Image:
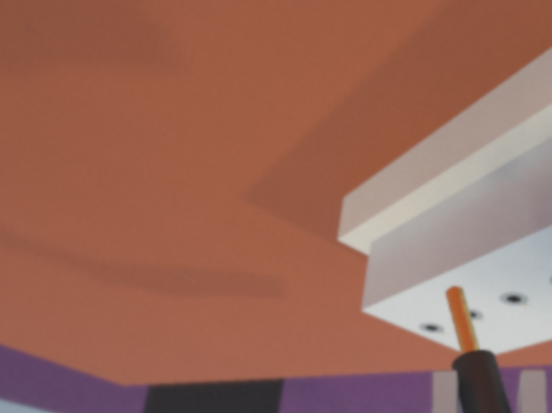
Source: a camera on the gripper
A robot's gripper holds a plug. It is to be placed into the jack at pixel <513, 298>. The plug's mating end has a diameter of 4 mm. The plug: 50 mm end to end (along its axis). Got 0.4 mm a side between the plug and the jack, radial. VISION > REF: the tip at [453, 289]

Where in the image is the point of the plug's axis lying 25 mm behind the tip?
[481, 392]
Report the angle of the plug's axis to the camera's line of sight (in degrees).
54.9°
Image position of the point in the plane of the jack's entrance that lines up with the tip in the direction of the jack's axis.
[463, 194]
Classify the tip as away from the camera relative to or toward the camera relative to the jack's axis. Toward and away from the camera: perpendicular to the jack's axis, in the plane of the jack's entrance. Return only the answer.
toward
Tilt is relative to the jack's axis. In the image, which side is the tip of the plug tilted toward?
Left
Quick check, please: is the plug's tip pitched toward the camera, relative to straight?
No
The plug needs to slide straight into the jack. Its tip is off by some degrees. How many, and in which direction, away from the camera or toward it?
9.9 degrees, away from the camera.
